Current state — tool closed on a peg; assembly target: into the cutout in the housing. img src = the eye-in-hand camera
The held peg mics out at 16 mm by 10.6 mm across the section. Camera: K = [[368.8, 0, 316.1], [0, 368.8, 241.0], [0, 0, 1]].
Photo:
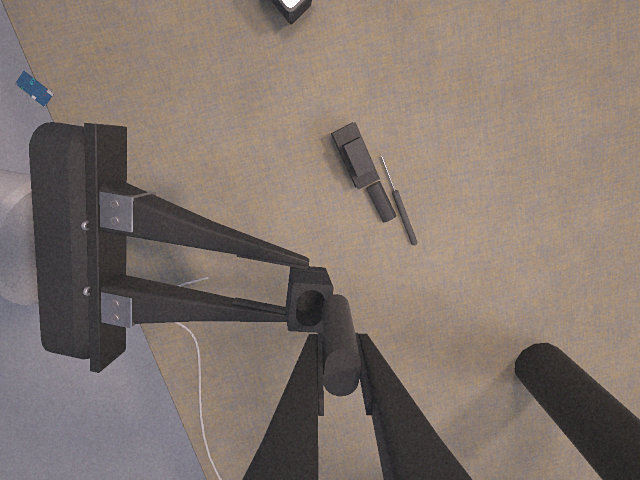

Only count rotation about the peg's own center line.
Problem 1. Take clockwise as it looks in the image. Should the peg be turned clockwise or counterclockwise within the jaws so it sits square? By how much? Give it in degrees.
6 deg counterclockwise
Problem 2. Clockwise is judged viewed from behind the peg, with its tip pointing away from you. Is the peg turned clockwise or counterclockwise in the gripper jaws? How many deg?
6 deg clockwise
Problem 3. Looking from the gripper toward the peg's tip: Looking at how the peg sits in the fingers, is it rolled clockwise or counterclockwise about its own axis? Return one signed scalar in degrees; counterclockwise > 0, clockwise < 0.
-6
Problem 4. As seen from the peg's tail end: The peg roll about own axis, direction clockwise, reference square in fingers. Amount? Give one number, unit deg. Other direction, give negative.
6
